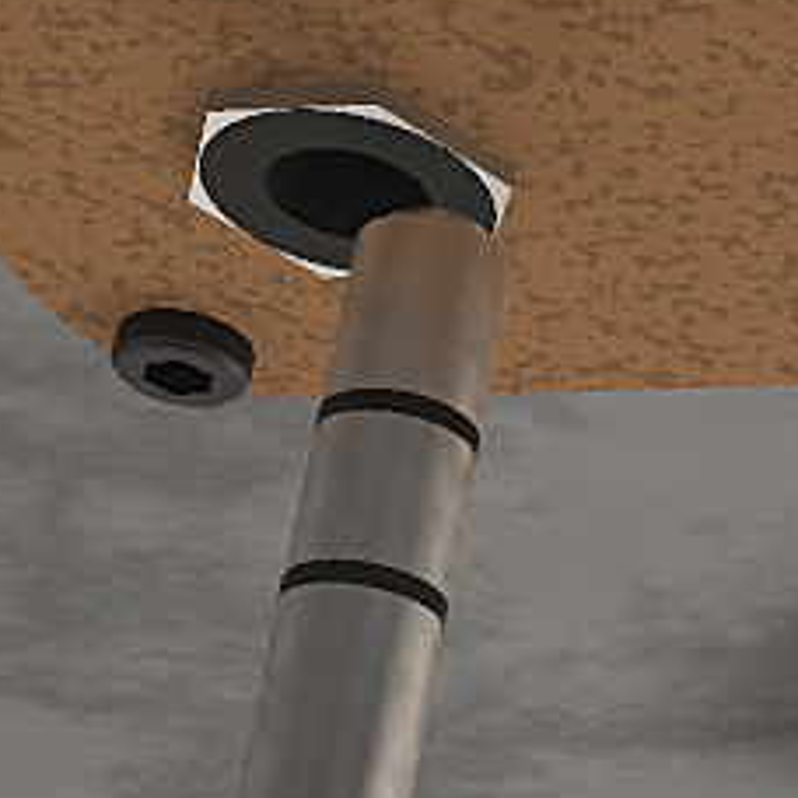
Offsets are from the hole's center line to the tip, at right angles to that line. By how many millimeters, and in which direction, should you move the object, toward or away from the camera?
5 mm away from the camera
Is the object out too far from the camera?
No
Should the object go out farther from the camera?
Yes
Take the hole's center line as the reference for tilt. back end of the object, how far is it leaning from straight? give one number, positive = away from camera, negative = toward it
+2°
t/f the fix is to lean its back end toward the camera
true
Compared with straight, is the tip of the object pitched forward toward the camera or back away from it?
The tip is pitched forward toward the camera.
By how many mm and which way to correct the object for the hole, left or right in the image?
4 mm left
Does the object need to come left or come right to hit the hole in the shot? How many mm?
Left, 4 mm
